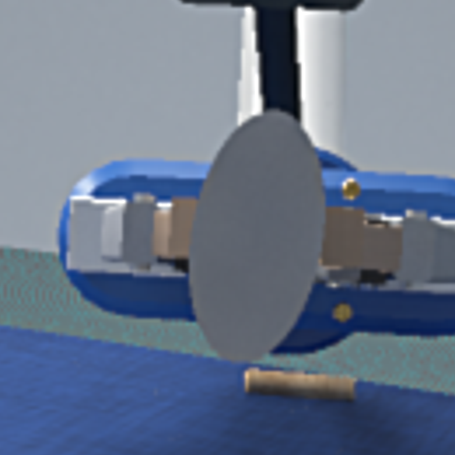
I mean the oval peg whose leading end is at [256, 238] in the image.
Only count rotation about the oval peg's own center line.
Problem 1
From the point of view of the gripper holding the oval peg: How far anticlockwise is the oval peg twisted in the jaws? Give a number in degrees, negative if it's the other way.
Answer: 6.2
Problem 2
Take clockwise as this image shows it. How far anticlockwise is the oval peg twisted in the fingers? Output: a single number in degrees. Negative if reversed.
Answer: -6.2
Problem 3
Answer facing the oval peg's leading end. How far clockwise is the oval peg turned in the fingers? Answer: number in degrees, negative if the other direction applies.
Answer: 6.2
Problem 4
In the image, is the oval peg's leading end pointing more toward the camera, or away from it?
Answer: toward
